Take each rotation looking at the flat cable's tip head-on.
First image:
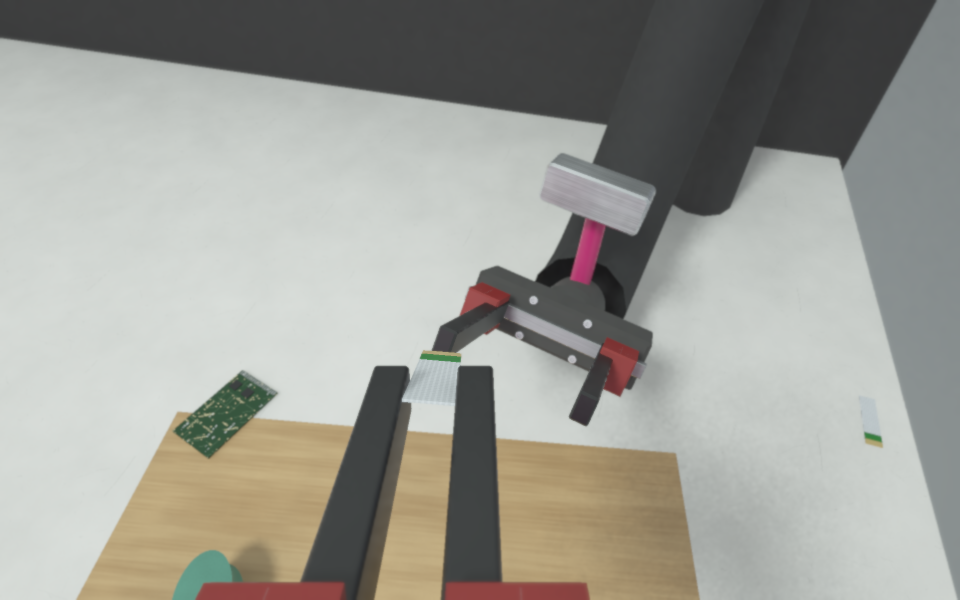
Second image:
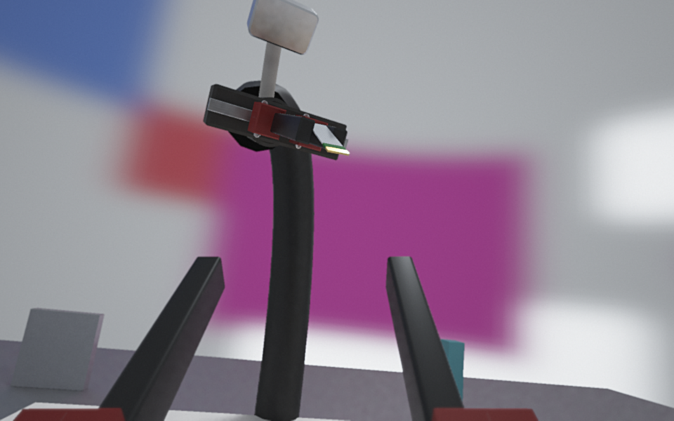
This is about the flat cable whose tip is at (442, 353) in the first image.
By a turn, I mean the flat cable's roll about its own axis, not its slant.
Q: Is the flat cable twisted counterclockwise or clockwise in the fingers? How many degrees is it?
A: Counterclockwise, 5°

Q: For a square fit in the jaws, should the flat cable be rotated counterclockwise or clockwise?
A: Clockwise
